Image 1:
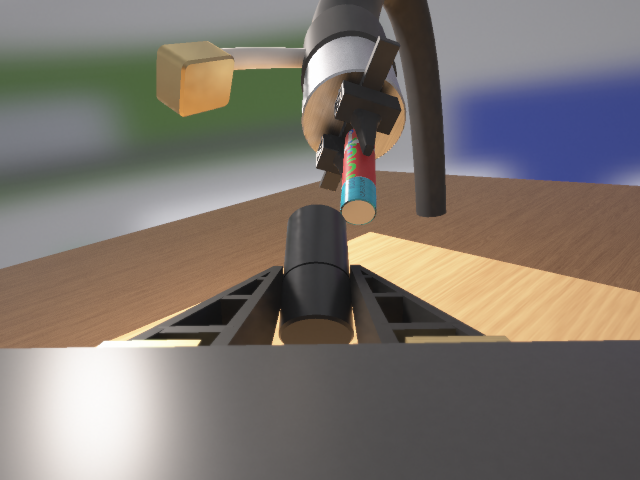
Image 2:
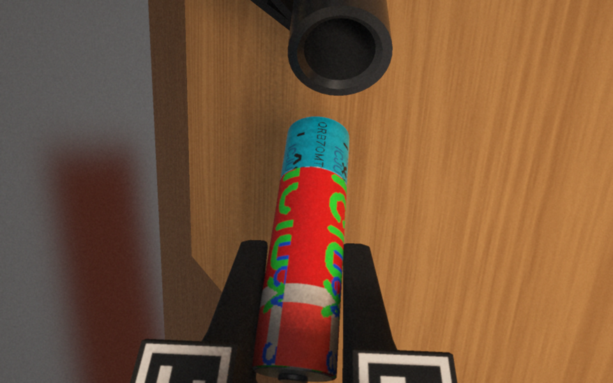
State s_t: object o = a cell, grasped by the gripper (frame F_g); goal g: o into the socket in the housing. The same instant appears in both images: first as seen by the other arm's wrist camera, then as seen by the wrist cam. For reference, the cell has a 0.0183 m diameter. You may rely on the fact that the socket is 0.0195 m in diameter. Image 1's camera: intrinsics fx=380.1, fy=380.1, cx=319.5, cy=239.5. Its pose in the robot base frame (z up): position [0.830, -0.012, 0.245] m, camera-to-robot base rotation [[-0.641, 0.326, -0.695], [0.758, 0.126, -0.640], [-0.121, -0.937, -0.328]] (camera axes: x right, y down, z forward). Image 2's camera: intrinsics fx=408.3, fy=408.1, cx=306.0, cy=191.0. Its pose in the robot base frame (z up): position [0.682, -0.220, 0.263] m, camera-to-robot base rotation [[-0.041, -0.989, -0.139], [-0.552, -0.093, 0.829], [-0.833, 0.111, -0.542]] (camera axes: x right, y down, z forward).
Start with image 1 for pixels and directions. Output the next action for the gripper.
Swing the cell's rear end 5 deg to the left, pivoting on its leading end. Shift the cell 0.0206 m to the left and 0.0026 m nearer to the camera. Then slide it straight in.
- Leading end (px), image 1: [358, 212]
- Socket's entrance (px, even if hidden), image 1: [316, 226]
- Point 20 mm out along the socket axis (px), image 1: [317, 199]
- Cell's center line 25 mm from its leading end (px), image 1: [358, 181]
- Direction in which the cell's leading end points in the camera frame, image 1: [-0.08, 0.74, -0.67]
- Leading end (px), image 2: [318, 136]
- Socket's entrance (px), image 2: [339, 55]
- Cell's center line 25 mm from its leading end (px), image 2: [310, 210]
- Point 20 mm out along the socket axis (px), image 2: [339, 105]
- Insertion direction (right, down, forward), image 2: [0.05, -0.81, 0.59]
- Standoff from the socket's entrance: 0.0112 m
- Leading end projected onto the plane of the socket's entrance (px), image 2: [319, 110]
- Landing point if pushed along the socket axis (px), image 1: [359, 228]
